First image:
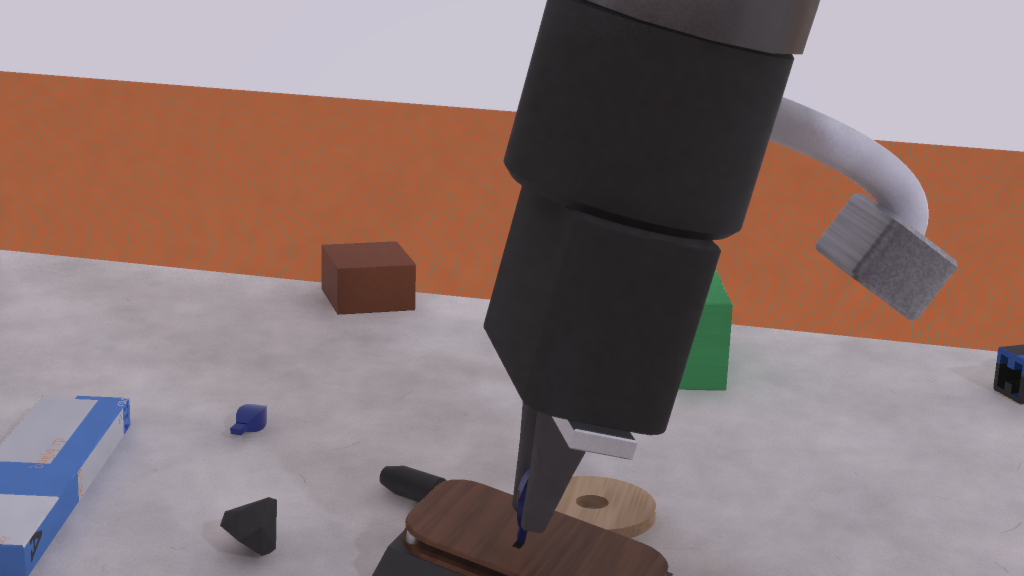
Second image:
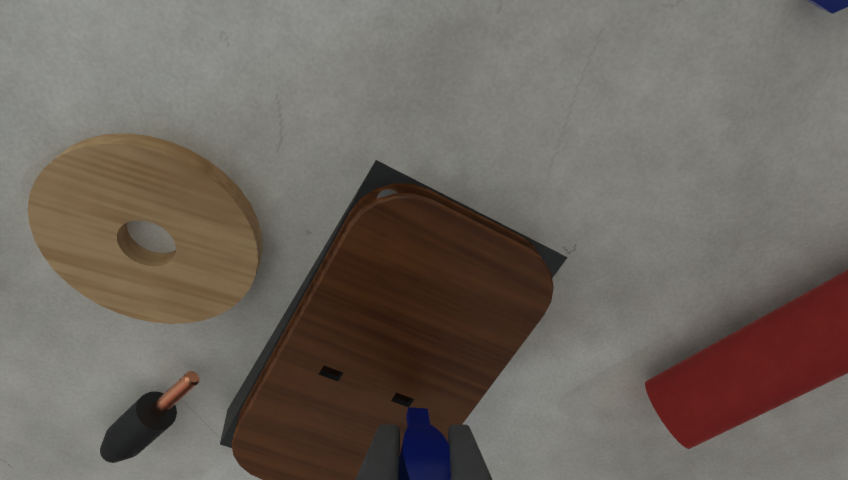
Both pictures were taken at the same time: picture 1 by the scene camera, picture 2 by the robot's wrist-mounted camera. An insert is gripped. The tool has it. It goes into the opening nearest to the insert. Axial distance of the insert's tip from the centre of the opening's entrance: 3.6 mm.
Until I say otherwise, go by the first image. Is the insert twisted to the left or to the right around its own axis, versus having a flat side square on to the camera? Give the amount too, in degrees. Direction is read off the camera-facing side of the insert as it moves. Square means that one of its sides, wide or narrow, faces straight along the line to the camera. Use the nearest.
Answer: Unclear from this view: probably between 21 deg left and 12 deg right. A closer look or another angle would help.
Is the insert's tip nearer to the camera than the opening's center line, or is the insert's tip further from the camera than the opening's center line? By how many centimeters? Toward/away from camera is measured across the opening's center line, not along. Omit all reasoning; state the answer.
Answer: Nearer, 0.3 cm
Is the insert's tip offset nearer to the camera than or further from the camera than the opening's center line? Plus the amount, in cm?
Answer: Nearer, 0.3 cm
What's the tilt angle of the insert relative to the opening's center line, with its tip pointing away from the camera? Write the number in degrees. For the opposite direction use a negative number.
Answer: 0
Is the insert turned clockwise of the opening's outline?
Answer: No.
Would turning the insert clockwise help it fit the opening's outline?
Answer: Yes.
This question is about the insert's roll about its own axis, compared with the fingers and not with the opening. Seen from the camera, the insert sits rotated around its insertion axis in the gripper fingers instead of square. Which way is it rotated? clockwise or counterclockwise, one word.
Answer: clockwise
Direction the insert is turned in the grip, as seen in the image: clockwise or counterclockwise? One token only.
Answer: clockwise
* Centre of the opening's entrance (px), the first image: (518, 544)
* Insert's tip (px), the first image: (520, 539)
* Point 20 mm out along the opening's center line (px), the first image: (531, 490)
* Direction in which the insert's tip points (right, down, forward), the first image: [-0.21, 0.91, 0.35]
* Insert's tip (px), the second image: (416, 411)
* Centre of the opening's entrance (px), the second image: (402, 400)
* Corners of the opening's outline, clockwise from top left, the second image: (396, 392), (414, 399), (408, 407), (390, 400)
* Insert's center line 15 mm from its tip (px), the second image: (423, 464)
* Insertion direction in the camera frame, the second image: [-0.10, -0.44, 0.89]
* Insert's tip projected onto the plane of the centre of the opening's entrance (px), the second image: (415, 400)
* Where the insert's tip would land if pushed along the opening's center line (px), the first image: (518, 549)
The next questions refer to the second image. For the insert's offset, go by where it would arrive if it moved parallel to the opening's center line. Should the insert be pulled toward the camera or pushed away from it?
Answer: pulled
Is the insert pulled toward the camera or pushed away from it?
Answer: pushed
